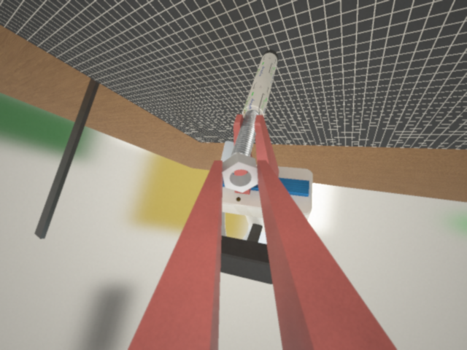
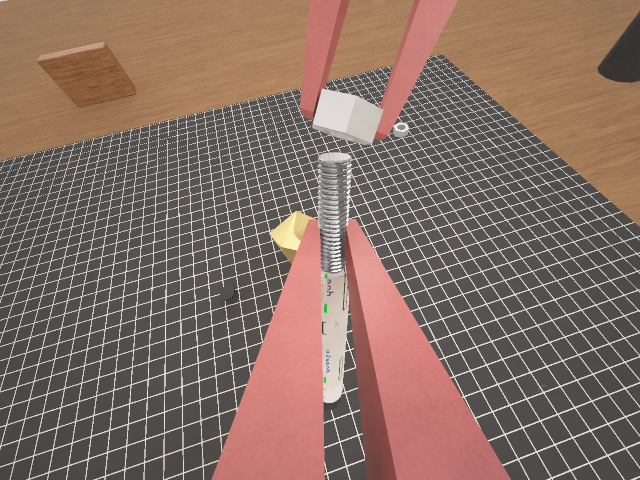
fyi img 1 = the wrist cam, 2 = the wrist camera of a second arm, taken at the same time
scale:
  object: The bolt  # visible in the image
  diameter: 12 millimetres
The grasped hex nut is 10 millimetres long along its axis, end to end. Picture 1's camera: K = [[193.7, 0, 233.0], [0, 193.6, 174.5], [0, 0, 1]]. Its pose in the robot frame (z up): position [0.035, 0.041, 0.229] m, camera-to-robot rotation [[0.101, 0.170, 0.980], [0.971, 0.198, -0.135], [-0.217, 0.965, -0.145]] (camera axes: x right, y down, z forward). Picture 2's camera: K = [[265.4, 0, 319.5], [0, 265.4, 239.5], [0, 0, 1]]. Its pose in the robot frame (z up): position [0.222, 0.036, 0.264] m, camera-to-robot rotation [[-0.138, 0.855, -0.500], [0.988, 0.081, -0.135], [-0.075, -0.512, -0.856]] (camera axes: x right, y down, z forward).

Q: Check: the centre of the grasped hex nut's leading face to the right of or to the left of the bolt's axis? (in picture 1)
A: right
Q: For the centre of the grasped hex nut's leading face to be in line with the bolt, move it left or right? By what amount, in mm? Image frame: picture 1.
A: left, 1.6 mm
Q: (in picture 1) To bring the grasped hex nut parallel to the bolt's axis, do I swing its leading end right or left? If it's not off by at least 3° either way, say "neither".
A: right
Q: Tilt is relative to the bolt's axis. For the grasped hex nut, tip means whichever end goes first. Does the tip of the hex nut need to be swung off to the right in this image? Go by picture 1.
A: Yes.
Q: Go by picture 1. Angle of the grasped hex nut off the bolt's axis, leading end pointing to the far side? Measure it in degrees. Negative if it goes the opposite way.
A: 18.1
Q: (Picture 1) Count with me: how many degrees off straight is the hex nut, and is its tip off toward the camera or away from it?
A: 18.1 degrees, away from the camera.
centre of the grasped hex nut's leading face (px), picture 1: [239, 167]
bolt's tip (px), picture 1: [239, 159]
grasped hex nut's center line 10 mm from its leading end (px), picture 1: [240, 178]
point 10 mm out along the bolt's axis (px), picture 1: [235, 171]
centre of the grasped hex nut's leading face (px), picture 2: [340, 135]
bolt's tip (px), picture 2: [334, 156]
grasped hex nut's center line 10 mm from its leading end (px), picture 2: [350, 103]
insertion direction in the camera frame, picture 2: [0.00, 0.85, 0.53]
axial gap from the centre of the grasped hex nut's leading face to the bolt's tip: 6.6 mm
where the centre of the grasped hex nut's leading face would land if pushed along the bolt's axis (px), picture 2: [339, 156]
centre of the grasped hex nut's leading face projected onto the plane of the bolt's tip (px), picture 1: [242, 159]
